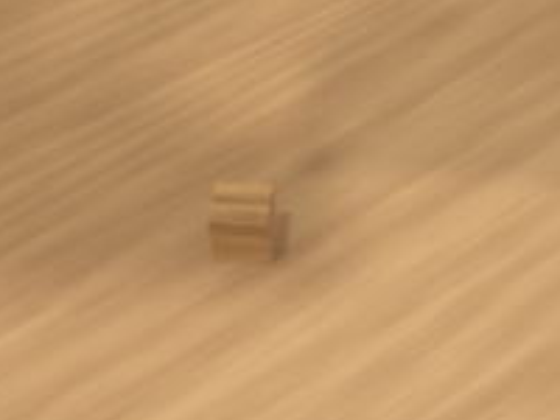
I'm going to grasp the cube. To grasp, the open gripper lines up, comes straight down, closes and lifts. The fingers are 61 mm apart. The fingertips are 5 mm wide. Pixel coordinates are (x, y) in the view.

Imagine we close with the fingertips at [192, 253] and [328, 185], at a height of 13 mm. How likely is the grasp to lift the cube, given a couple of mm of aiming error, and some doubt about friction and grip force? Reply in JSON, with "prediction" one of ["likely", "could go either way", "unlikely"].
{"prediction": "could go either way"}
